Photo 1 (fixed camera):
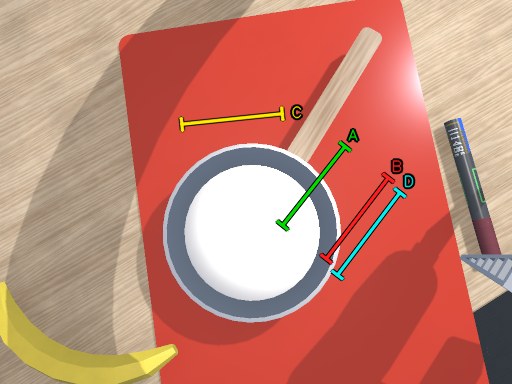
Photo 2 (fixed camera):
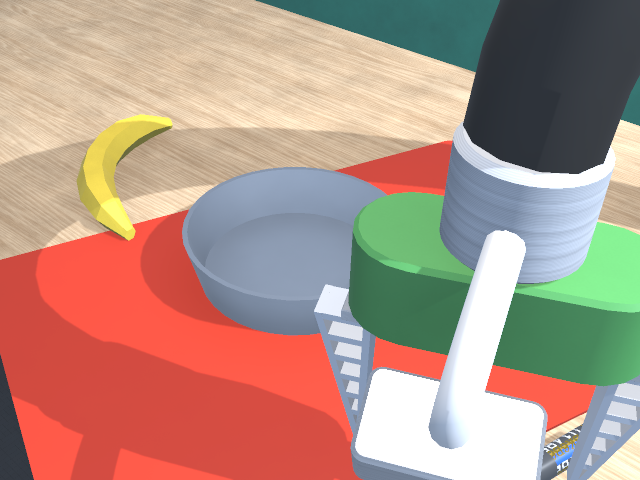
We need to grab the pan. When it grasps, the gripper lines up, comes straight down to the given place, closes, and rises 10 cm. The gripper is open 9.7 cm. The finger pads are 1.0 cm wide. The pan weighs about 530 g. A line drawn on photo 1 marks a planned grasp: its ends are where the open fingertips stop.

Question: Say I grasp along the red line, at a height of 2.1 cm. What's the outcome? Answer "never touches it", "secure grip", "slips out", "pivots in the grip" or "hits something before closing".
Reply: hits something before closing

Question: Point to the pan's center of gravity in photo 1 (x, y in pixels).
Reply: (258, 220)
